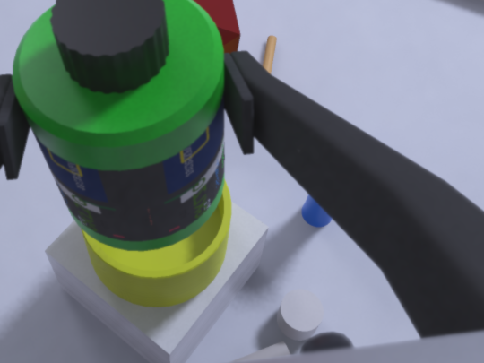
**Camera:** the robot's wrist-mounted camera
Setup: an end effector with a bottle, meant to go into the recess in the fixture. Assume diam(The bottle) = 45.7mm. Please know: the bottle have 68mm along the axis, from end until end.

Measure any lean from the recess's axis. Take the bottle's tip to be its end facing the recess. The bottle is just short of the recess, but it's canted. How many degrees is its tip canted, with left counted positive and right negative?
-3°
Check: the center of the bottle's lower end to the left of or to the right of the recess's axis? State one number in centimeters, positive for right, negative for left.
-0.26
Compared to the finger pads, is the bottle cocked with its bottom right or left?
right
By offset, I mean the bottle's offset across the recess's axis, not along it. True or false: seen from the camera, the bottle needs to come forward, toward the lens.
False
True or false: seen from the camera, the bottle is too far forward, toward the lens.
True
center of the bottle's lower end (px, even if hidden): (144, 178)
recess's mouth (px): (154, 204)
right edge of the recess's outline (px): (223, 197)
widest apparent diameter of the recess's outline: 138 px
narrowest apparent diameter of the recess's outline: 124 px
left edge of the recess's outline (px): (85, 210)
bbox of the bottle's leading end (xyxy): [71, 117, 217, 247]
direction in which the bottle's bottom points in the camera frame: [0.08, 0.57, 0.82]
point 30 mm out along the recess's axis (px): (151, 159)
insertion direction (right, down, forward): [0.02, 0.57, 0.82]
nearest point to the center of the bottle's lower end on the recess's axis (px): (150, 147)
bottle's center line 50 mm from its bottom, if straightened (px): (132, 67)
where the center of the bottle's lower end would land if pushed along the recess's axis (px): (149, 232)
